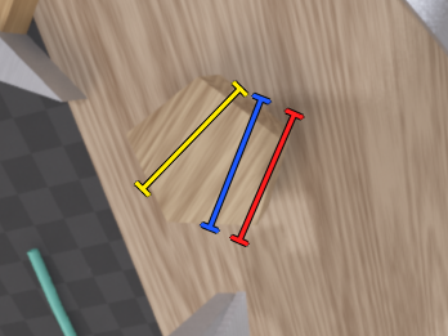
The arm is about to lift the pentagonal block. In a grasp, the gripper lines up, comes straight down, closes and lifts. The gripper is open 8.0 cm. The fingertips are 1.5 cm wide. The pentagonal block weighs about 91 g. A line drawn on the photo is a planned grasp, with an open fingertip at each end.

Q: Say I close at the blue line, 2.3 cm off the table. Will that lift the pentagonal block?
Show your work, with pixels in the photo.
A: Open fingertips: [209, 227] and [261, 98]
Way in: clear.
The fingers overlap it by 1.3 cm from their tips.
Width at the pads: 6.7 cm
Once gripped, the pads press on it about 20° from head-on.
Weight: about 91 g
Center of mass: [216, 155], 1.2 cm horizontally from the middle of where it's gripped
The pads can hold that.
Answer: Yes.
